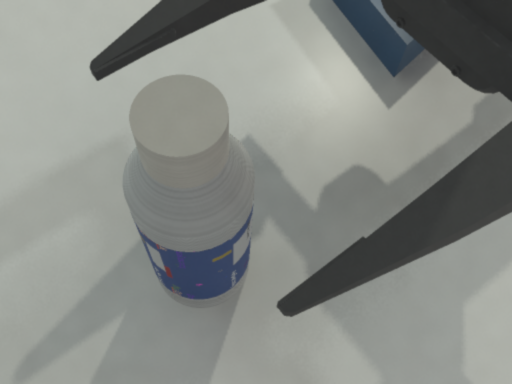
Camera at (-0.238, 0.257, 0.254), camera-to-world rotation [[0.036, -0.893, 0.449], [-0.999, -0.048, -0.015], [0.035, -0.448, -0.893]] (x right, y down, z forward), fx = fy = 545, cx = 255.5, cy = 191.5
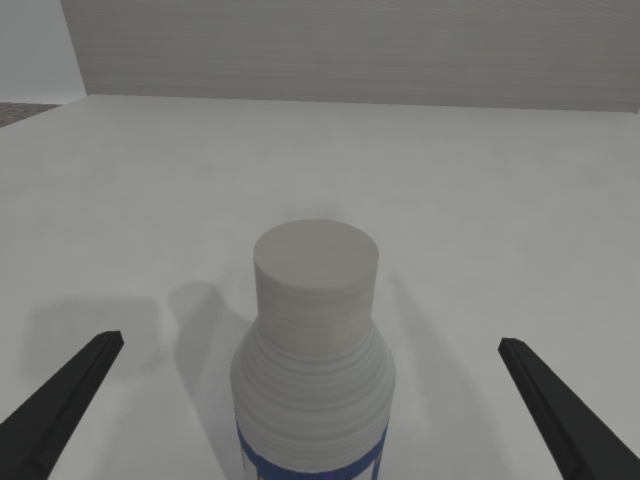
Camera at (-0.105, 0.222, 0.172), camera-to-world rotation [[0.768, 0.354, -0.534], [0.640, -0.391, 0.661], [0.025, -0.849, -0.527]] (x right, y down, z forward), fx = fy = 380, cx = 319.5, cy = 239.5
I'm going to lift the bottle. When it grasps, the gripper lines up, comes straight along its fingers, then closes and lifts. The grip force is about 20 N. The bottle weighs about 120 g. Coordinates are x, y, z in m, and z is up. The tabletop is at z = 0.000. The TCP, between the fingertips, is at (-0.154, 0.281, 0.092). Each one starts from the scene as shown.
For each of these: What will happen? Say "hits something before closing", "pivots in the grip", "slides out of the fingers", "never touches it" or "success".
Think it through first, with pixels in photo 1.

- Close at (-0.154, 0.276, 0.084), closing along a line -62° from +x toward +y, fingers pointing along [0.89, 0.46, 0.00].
Open fingertips: (43, 251) and (326, 138)
Their height above the table: 0.084 m
Way in: clear.
The fingers overlap it by 0.019 m from their tips.
Width at the pads: 0.044 m
Once gripped, the pads press on it about 10° from head-on.
Weight: about 120 g
Center of mass: (195, 216)
The pads can hold that.
Answer: success

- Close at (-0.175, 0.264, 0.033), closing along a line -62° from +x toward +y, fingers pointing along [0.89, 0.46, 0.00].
Open fingertips: (103, 350) and (337, 244)
Their height above the table: 0.033 m
Way in: clear.
Between the pads: nothing. They close 0.006 m short of it.
Answer: never touches it

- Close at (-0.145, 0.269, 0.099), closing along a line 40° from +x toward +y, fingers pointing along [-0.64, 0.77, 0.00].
Open fingertips: (128, 46) and (319, 269)
Their height above the table: 0.099 m
Way in: clear.
The fingers overlap it by 0.008 m from their tips.
They meet a corner or a slope.
That's too steep for friction to hold.
Answer: slides out of the fingers
